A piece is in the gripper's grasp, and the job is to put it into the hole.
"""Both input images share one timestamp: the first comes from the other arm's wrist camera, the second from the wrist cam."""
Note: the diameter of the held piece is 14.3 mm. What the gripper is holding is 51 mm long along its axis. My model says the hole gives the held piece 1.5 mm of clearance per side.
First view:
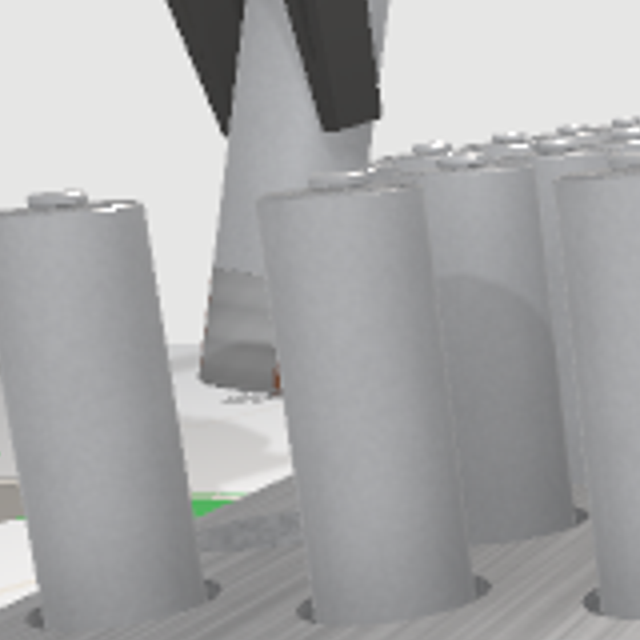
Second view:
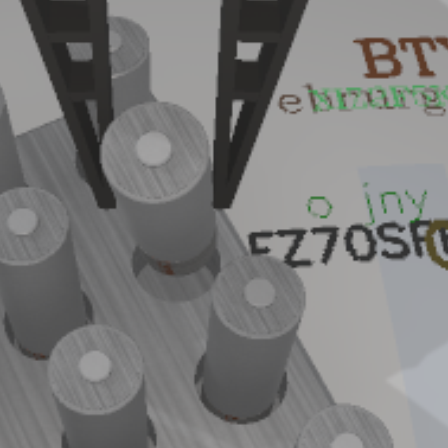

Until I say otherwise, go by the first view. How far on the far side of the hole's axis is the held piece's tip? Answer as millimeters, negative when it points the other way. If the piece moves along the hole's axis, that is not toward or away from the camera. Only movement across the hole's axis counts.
1.4
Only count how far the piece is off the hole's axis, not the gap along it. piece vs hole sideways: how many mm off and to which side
2.1 mm, right
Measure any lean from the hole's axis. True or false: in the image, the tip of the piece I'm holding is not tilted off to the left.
False
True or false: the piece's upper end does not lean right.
false
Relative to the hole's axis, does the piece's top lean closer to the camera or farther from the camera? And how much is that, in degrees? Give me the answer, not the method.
5° farther
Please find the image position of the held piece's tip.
x=268, y=392
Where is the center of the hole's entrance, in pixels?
x=268, y=531
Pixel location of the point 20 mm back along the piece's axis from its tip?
x=292, y=205
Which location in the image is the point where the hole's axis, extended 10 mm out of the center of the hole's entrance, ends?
x=254, y=439
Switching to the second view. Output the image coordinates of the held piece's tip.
x=177, y=238
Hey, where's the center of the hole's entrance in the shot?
x=176, y=262
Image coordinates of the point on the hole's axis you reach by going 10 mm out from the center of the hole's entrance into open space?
x=177, y=237
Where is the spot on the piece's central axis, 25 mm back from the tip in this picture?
x=167, y=201
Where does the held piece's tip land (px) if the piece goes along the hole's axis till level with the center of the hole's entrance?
x=176, y=274
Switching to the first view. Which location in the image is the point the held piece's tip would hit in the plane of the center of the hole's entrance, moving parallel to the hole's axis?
x=288, y=525
